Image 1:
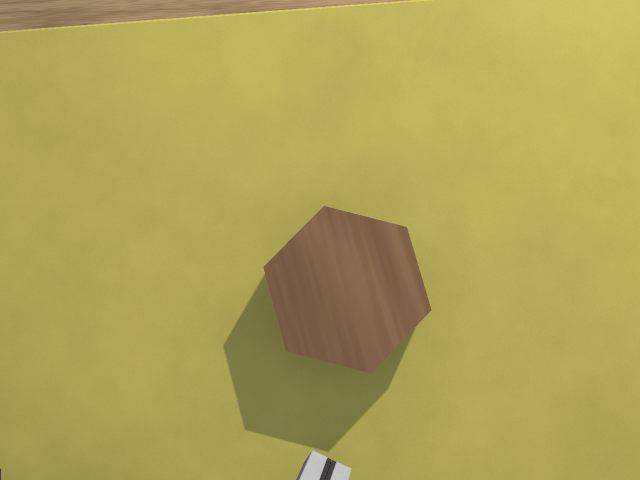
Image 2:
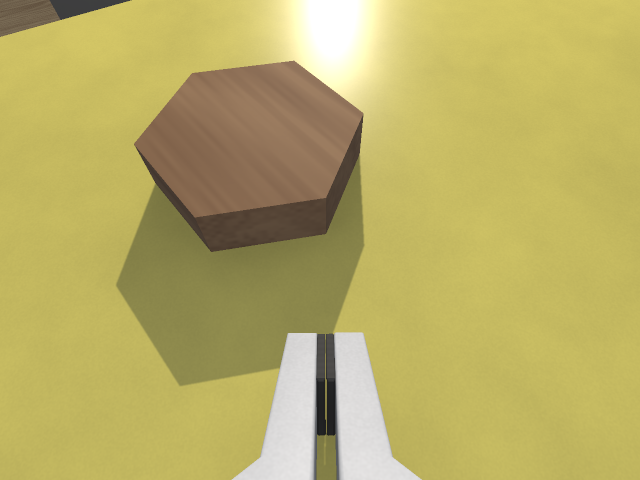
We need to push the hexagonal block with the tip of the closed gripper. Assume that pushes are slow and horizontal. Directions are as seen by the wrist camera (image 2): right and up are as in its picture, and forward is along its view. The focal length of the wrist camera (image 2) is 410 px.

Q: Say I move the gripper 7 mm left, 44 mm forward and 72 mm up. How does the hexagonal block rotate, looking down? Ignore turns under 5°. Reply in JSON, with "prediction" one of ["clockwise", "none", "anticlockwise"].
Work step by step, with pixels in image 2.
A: The push goes from [325, 359] to [306, 136].
In image 2, it goes mostly up.
The center of mass is at [255, 149].
The push's line passes right of the center of mass.
Pushing up, right of the center of mass, turns it counterclockwise.
Answer: {"prediction": "anticlockwise"}
